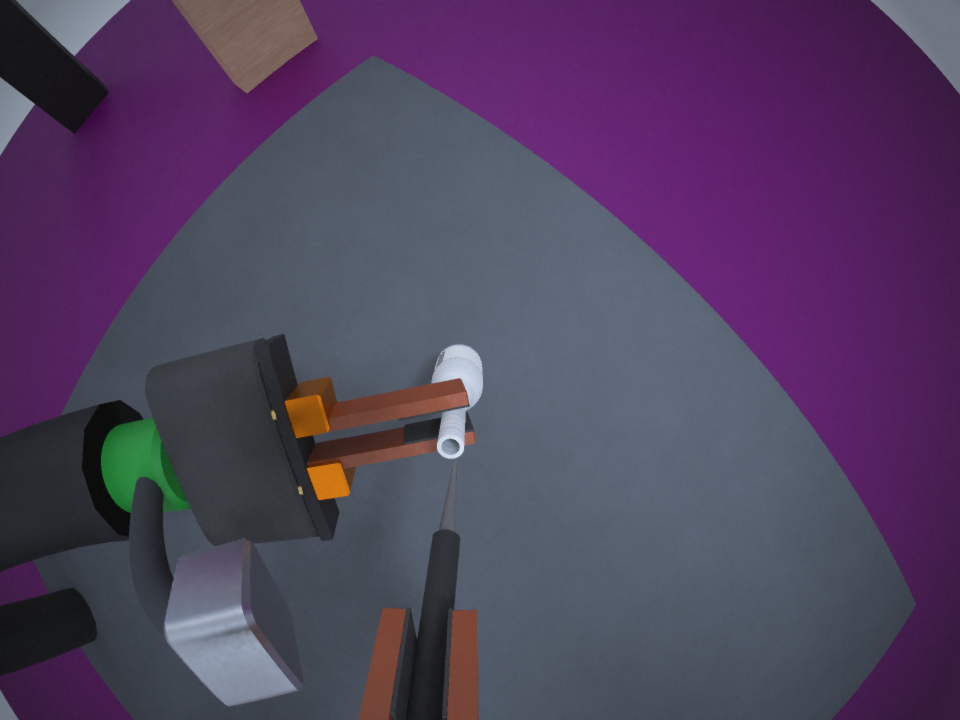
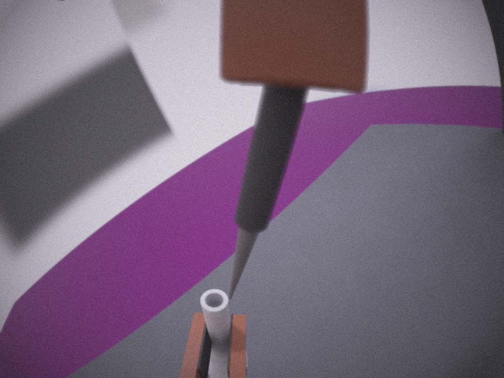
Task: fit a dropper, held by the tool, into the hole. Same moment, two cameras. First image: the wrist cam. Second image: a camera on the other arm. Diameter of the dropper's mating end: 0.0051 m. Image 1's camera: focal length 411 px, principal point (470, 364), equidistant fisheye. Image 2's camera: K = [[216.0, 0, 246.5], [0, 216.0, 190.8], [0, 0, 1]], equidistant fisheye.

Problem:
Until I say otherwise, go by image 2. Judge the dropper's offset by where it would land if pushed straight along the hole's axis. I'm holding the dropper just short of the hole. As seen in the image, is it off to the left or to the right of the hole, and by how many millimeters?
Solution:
To the right, 5.2 mm

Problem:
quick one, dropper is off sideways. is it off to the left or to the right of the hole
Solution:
to the right

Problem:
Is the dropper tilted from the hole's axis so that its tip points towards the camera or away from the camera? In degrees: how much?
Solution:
away, 6°

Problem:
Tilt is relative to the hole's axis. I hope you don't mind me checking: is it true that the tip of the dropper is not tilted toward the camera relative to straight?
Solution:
Yes

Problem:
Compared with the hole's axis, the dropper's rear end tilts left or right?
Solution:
right

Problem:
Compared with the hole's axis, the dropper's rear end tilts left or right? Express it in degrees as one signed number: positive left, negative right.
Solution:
-9
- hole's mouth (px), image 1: (450, 446)
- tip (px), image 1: (455, 459)
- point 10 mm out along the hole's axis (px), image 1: (448, 461)
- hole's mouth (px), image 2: (214, 299)
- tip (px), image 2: (229, 298)
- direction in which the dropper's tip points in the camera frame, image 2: [-0.20, 0.84, 0.51]
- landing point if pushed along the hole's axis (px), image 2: (229, 298)
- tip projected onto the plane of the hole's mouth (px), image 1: (455, 459)

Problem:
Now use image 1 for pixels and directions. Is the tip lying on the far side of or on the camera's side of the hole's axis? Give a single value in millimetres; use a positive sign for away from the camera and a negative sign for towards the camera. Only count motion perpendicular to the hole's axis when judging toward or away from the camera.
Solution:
4.8
